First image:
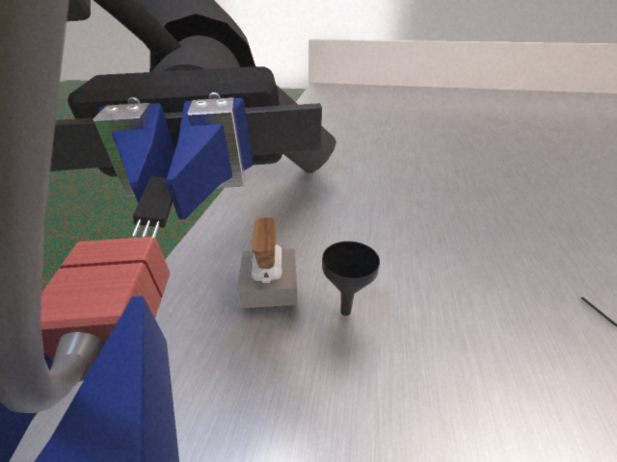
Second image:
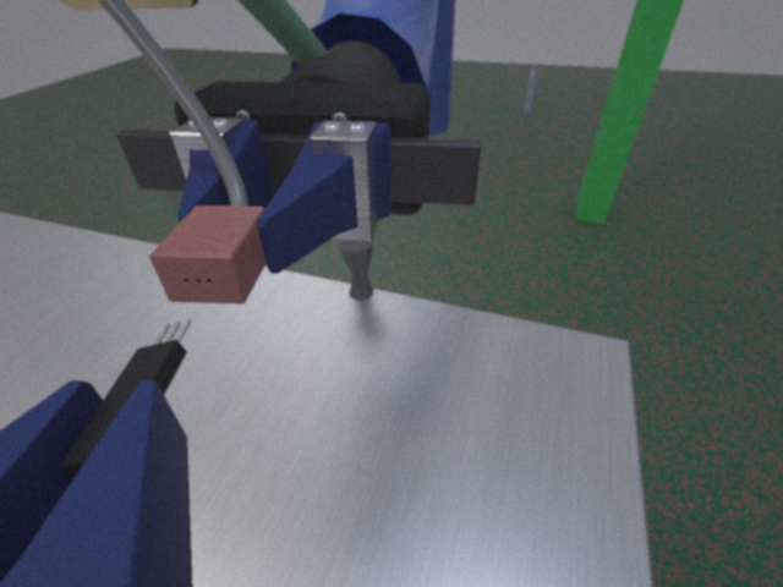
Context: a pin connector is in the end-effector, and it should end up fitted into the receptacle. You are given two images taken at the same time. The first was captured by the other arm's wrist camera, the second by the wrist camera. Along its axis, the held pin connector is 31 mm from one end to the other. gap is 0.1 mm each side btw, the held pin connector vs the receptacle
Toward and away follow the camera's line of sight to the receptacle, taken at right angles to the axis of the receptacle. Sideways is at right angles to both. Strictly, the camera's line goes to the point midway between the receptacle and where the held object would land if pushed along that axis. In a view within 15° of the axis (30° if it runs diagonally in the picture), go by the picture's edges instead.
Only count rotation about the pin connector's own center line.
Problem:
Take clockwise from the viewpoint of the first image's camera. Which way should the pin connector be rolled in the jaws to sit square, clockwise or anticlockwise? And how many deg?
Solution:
Anticlockwise, 16°
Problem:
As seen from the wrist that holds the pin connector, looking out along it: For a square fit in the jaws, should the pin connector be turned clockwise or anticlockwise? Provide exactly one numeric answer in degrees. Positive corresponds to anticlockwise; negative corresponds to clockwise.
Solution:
-16
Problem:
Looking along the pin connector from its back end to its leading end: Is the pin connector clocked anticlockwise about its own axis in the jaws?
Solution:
Yes
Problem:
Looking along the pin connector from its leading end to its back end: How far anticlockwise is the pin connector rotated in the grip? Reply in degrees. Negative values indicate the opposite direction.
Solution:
-16
